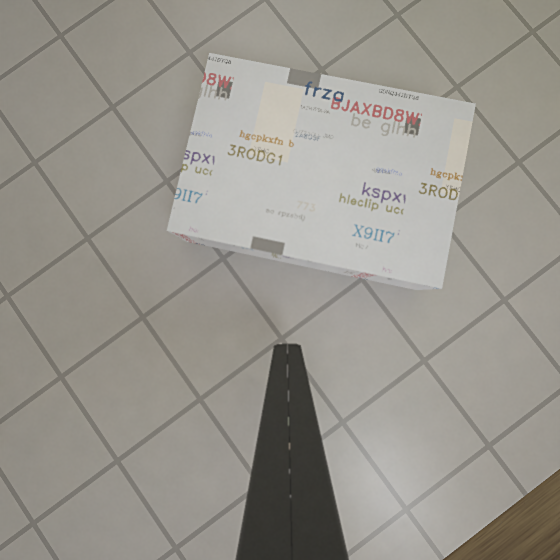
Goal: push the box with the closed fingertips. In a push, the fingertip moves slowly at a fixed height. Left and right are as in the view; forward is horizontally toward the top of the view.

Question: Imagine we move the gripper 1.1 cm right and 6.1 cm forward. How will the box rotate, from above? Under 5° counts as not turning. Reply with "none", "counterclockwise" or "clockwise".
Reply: none
